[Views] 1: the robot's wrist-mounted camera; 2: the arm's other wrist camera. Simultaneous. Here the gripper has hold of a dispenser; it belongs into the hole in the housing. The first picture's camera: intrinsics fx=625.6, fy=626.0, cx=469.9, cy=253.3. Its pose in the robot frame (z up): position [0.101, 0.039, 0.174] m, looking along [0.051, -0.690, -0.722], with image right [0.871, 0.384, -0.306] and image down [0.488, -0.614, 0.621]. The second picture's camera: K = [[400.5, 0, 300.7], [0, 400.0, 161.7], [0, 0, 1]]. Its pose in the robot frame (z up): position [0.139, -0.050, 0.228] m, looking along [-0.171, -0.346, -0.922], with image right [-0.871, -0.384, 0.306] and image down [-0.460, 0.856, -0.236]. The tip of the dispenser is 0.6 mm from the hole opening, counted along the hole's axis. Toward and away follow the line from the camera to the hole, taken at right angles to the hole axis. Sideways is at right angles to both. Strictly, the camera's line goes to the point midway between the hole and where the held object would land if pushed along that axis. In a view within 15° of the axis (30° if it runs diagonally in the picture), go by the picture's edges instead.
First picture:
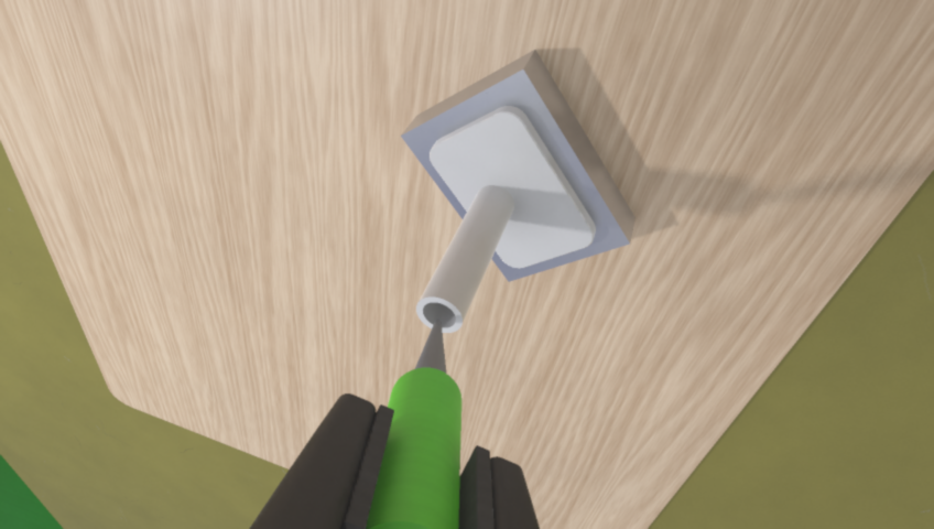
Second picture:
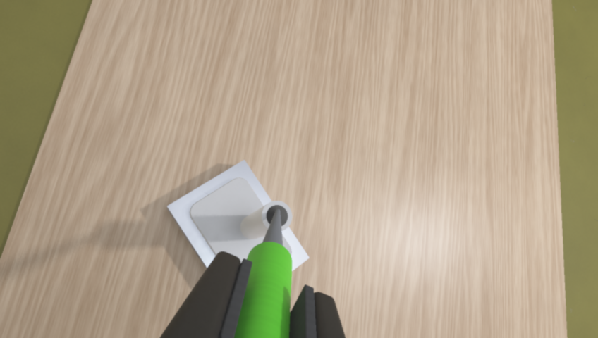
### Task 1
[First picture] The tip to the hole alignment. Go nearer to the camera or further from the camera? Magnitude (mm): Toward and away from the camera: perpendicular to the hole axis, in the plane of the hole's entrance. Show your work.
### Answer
The first picture: tip at (438, 322), hole at (439, 315)
The second picture: tip at (278, 210), hole at (277, 216)
Let g be the gap along the axis, d the offset away from the first picture's camera, and s the offset to the right in the first picture
s ≈ 0.5 mm
In the first picture it looks 1.7 mm out along the axis: 0.77 g + 0.64 d = 1.7
In the second picture it looks -1.7 mm across the axis (down is positive): -0.71 d - 0.7 s = -1.7
Solving: g = 0.6 mm, d = 1.9 mm
Answer: nearer, 1.9 mm
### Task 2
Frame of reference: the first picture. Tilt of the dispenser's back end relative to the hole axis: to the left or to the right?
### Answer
right
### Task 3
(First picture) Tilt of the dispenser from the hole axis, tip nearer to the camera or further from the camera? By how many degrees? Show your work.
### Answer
If it were straight, the dispenser would be seen about 51° from end-on
It's seen about 20° from end-on
Its back end leans 51 - 20 = 31° nearer to the camera, so its tip points further from the camera
Answer: further, 31°
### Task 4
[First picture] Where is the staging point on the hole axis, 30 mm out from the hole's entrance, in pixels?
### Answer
(392, 409)
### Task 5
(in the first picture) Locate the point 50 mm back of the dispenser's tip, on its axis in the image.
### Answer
(424, 415)
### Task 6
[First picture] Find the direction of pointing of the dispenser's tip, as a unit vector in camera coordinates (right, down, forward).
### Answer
[0.00, -0.23, 0.97]
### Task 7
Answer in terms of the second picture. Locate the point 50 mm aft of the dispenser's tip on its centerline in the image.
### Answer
(268, 272)
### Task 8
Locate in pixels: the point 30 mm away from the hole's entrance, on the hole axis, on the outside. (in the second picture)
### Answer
(299, 206)
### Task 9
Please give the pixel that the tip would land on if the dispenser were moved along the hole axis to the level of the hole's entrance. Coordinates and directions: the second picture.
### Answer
(277, 211)
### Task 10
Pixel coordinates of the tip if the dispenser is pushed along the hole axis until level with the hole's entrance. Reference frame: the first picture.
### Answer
(438, 320)
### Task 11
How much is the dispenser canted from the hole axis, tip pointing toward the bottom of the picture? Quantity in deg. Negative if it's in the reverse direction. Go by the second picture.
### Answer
-17
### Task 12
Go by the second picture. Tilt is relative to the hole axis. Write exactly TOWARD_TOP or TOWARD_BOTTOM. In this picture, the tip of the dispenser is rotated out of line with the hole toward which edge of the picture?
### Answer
TOWARD_TOP
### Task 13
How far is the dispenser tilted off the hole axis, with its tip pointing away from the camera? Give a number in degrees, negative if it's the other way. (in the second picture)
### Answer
28
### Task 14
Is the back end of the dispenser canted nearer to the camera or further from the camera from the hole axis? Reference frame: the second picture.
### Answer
nearer
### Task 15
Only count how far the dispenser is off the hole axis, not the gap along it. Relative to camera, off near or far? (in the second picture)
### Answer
Far
